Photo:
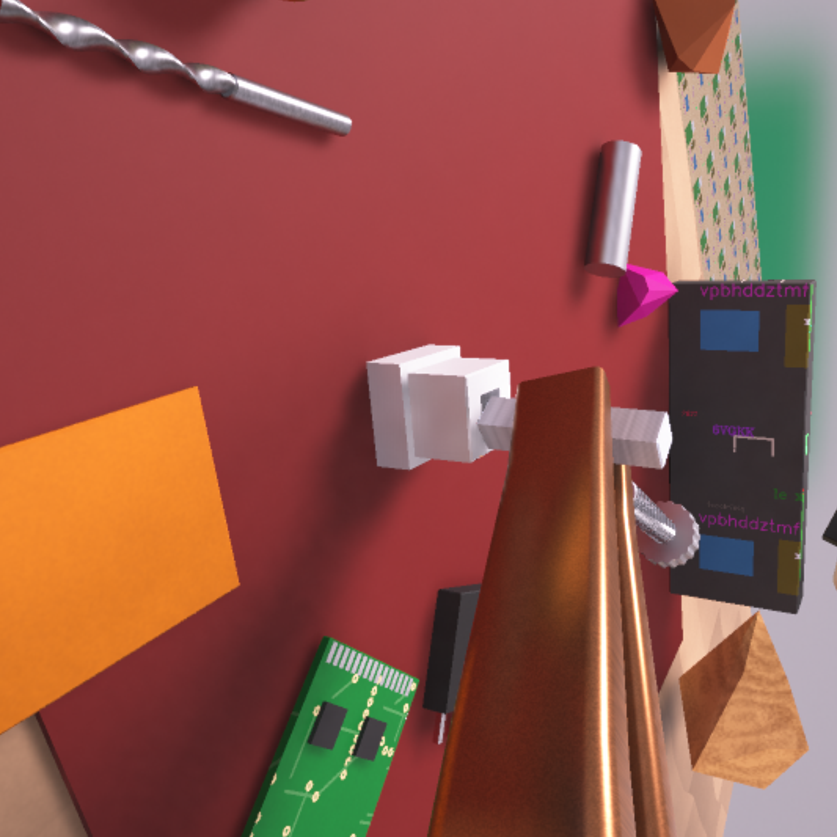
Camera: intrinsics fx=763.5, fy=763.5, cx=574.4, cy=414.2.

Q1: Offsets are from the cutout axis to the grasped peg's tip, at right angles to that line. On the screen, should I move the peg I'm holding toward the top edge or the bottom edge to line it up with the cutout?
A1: top

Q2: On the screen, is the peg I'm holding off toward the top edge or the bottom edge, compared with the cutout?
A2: bottom

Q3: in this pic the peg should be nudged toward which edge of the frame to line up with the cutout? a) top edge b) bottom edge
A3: a

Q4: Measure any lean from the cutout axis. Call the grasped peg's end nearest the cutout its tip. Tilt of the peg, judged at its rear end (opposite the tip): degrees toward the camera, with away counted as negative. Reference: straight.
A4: -2°

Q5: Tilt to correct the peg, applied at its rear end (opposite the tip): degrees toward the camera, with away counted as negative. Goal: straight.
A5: 2°

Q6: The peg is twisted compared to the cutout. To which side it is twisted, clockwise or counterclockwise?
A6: Counterclockwise

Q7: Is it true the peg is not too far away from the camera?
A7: Yes

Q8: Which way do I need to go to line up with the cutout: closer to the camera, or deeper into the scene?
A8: Deeper into the scene.
